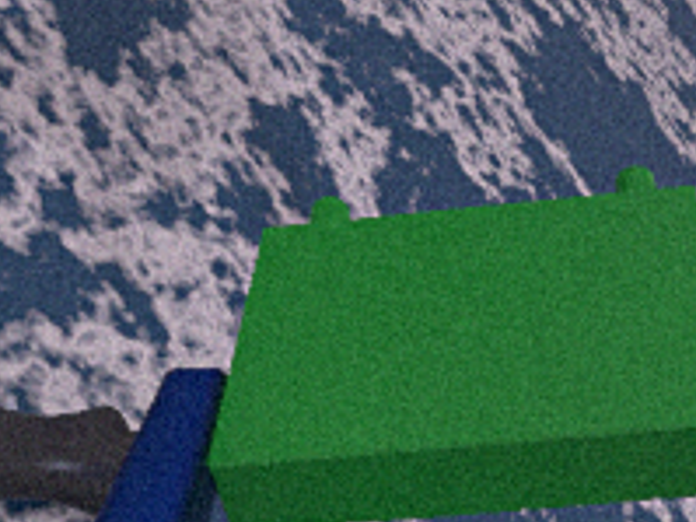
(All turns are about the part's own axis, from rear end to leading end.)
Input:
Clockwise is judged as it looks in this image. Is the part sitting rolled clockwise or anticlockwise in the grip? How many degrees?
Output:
anticlockwise, 7°
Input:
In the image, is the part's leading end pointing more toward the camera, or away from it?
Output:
away
